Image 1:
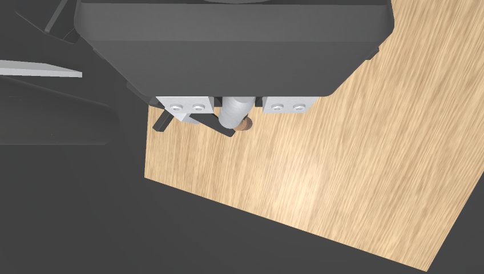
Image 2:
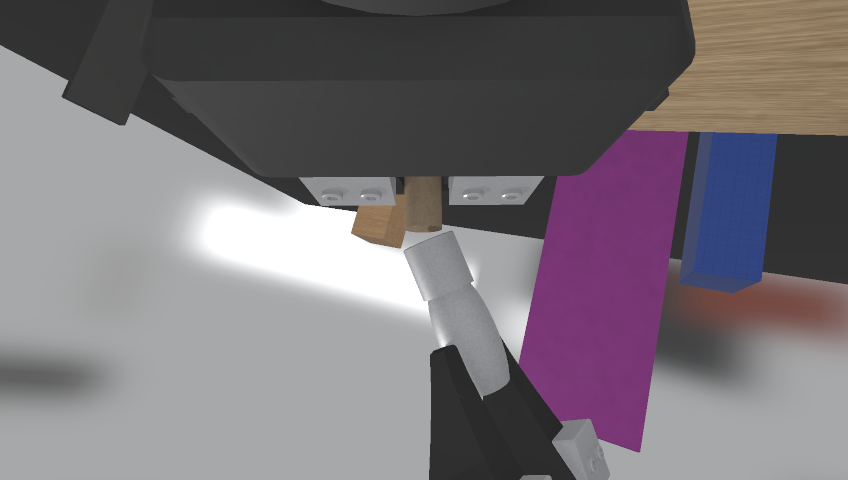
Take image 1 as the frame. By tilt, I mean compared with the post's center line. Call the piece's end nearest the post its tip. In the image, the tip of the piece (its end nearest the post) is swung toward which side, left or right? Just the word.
left

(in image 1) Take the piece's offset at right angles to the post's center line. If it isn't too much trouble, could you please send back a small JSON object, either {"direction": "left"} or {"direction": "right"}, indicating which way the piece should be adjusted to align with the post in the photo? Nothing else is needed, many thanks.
{"direction": "left"}

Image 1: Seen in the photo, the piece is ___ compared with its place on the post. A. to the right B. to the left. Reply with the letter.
A

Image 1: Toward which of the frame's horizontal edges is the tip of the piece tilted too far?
Toward the bottom edge

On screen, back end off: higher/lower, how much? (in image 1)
Higher, 14.3°

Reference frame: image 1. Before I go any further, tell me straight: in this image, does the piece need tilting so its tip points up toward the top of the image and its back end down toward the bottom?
Yes
